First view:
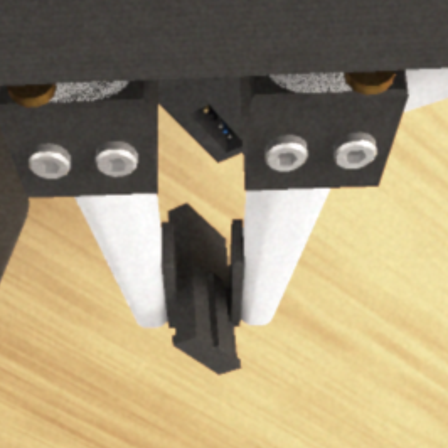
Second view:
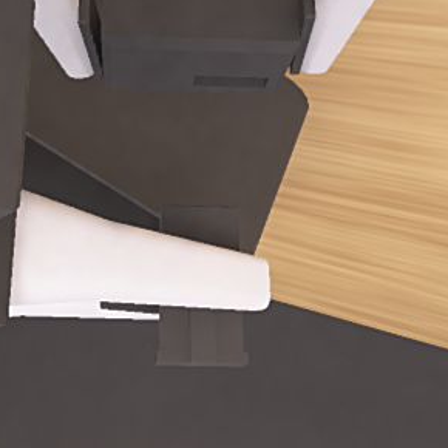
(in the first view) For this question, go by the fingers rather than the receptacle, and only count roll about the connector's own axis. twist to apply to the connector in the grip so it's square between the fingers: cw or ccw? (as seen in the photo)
cw

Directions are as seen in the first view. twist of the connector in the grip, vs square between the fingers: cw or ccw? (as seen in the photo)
ccw

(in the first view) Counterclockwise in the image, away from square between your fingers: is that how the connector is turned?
Yes

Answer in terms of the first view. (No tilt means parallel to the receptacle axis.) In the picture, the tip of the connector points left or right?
left

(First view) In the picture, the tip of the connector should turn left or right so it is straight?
right

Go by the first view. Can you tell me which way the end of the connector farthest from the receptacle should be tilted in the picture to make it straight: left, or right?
Left

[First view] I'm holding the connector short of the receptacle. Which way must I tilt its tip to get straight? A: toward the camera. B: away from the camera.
A

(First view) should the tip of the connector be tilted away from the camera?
no

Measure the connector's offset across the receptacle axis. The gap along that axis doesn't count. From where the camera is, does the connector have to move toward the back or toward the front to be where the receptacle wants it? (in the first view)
back

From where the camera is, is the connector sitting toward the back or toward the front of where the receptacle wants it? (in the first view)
front

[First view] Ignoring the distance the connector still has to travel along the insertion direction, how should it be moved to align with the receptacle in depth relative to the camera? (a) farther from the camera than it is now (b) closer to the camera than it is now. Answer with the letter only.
a

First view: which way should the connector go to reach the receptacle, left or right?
right

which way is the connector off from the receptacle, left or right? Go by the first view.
left

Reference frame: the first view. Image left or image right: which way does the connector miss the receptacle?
Image left
